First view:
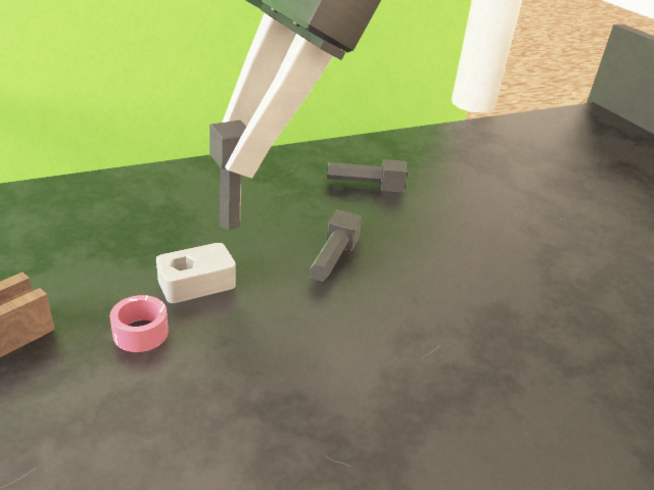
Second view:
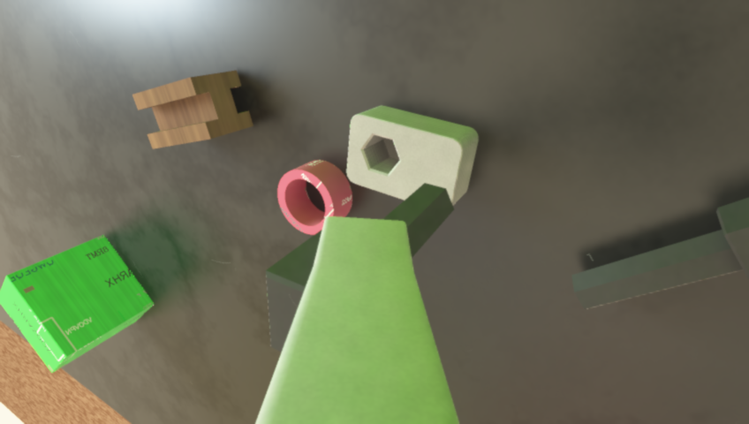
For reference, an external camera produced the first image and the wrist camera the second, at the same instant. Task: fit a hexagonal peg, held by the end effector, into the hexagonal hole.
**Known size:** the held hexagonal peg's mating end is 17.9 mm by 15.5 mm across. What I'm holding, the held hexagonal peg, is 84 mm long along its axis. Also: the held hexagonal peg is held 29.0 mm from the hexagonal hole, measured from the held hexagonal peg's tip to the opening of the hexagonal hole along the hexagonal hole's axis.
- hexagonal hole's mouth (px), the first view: (182, 262)
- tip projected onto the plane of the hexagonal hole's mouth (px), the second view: (457, 180)
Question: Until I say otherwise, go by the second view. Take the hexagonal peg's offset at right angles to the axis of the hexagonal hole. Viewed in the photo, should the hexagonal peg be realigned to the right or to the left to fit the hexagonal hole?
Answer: Left
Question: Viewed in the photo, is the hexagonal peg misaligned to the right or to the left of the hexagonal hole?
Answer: Right
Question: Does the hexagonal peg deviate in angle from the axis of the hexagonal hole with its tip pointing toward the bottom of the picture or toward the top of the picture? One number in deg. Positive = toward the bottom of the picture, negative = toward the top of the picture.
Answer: -1
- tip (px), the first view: (230, 223)
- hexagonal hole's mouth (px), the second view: (380, 155)
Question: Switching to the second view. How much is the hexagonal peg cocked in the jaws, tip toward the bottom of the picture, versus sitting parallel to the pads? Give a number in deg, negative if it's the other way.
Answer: -2
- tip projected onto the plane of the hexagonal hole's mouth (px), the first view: (230, 252)
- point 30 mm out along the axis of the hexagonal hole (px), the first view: (181, 232)
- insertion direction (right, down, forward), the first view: [-0.08, 0.81, 0.58]
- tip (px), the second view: (432, 203)
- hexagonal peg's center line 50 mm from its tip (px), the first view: (231, 169)
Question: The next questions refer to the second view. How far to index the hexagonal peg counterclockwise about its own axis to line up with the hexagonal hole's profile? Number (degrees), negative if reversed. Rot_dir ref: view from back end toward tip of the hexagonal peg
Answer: -2
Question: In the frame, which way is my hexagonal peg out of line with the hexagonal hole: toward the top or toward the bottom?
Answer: bottom
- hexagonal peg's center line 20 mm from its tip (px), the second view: (412, 224)
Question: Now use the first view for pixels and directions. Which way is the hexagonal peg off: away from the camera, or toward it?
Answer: away
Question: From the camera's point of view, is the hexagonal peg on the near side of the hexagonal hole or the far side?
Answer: The far side.
